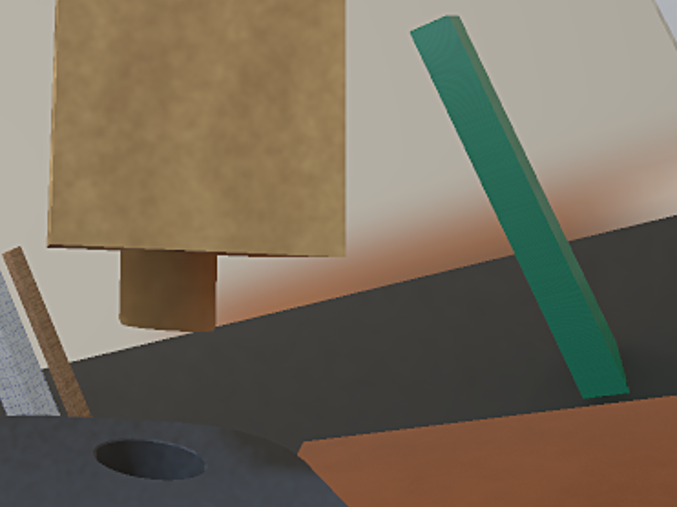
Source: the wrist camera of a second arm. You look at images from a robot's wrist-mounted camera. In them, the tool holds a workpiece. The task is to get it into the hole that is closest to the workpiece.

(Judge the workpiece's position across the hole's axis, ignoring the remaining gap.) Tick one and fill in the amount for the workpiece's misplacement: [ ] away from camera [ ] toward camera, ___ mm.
Away from camera, 1.3 mm
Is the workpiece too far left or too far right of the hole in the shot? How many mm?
Right, 1.0 mm
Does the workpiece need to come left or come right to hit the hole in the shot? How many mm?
Left, 1.0 mm
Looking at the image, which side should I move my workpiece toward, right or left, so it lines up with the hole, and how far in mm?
Left, 1.0 mm
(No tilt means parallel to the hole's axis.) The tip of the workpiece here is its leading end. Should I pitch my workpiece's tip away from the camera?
Yes.
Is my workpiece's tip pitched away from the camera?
No.
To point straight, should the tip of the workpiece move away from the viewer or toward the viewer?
away
